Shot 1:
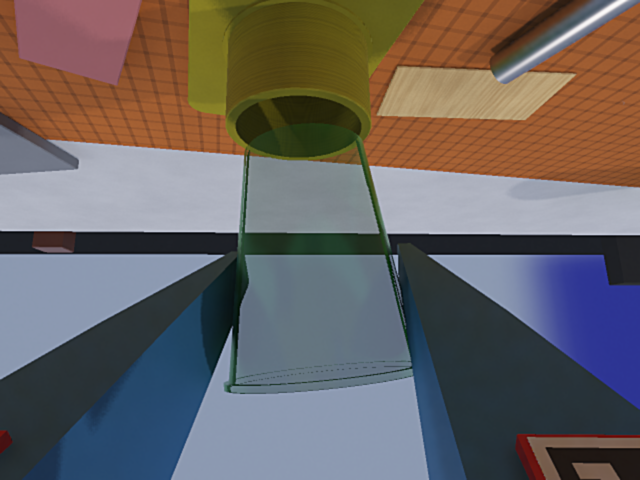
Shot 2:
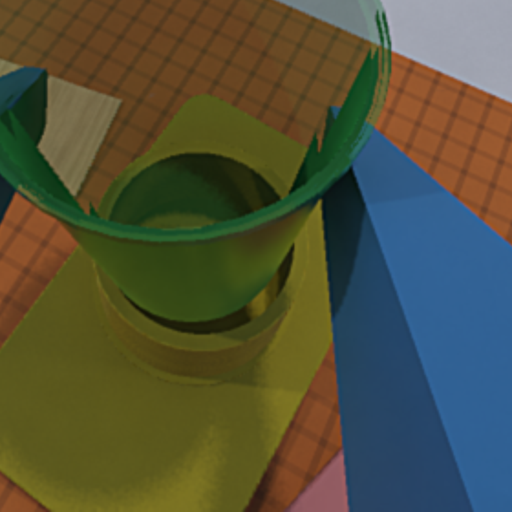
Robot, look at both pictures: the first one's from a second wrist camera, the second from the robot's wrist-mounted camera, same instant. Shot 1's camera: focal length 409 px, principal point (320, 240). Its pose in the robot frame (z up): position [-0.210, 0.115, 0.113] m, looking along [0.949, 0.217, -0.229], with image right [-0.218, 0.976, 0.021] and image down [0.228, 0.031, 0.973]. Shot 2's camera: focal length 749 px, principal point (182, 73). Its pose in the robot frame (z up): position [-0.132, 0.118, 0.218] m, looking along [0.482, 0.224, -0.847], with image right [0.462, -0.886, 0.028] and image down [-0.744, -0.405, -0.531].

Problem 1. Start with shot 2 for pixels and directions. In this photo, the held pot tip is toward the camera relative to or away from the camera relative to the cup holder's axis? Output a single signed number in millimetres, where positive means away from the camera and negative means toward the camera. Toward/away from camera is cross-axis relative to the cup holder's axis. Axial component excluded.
-1.7
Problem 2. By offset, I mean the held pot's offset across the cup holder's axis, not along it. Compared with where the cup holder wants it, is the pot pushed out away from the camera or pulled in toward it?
Pulled in
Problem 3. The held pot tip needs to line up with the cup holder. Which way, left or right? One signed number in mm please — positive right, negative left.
2.2
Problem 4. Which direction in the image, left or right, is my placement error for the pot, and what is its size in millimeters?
Left, 2.2 mm
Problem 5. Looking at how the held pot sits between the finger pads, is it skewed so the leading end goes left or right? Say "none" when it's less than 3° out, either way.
Right
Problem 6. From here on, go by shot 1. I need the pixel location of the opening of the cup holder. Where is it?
(299, 131)
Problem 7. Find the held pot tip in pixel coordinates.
(304, 154)
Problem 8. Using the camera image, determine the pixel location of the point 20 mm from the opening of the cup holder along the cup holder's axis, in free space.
(299, 180)
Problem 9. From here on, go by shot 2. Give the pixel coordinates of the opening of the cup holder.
(200, 237)
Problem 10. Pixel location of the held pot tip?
(192, 227)
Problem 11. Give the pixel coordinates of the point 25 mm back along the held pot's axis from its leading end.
(187, 184)
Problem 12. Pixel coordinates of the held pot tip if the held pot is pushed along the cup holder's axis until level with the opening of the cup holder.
(190, 242)
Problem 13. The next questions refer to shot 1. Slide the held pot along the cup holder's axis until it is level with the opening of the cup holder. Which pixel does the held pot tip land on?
(304, 128)
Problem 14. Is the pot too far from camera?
No
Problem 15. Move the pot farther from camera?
Yes
